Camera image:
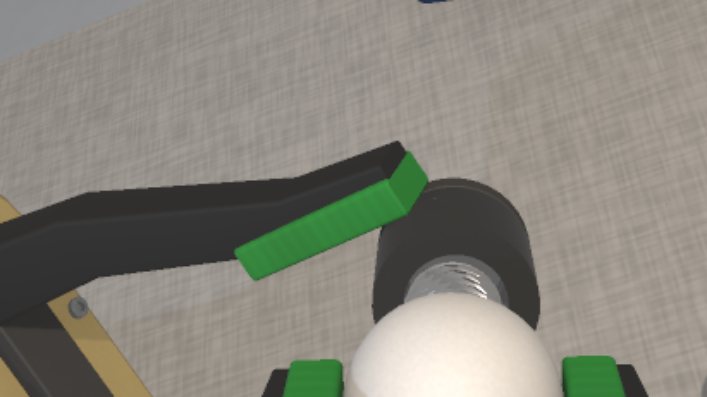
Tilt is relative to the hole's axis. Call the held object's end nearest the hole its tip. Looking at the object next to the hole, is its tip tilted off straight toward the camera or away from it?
Its tip is tilted off away from the camera.
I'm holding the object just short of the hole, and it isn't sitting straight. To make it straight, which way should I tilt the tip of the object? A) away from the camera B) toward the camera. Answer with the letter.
B
